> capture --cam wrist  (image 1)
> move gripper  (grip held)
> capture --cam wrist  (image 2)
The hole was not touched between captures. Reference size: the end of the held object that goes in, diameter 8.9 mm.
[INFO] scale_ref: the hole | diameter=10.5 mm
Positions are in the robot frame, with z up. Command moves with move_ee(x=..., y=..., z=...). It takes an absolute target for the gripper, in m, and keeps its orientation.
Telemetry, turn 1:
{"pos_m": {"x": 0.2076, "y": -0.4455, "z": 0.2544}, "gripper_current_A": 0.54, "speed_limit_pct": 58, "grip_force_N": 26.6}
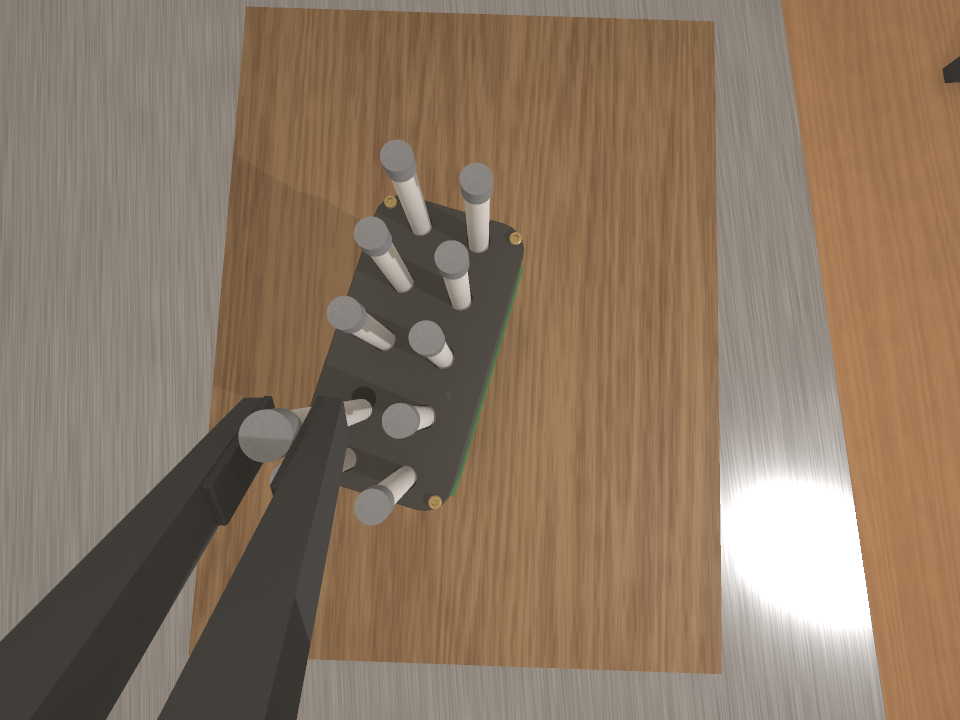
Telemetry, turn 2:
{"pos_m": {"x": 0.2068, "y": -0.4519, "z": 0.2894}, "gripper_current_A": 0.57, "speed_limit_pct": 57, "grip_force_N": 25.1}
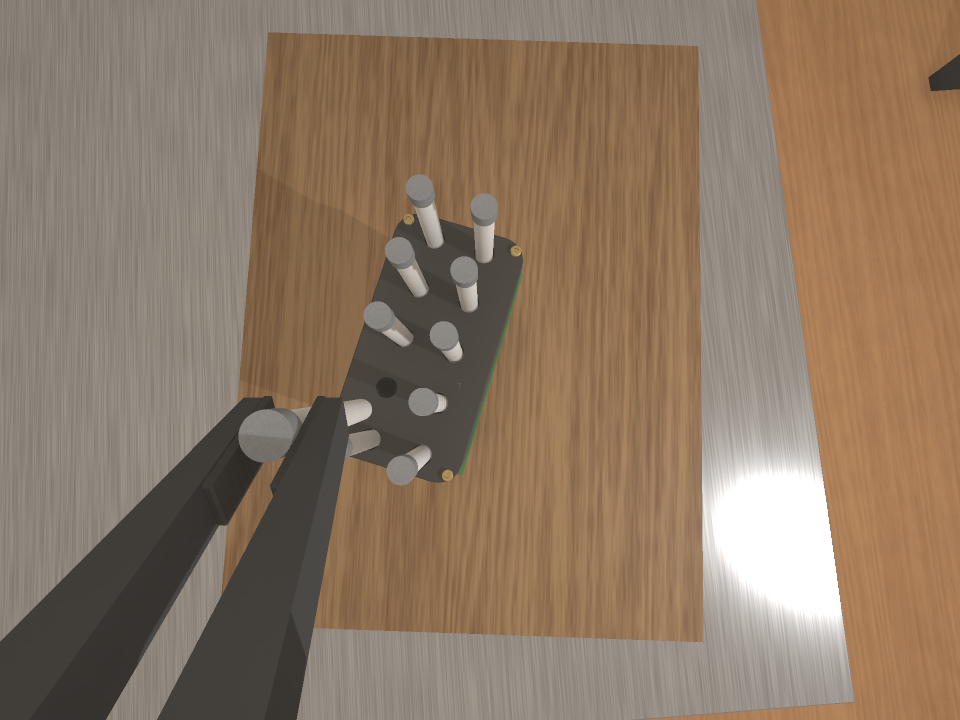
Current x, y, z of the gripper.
{"x": 0.2068, "y": -0.4519, "z": 0.2894}
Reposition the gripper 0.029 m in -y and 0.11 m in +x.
move_ee(x=0.3168, y=-0.4809, z=0.2894)
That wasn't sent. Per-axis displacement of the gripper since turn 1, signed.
{"x": -0.0008, "y": -0.0064, "z": 0.0350}
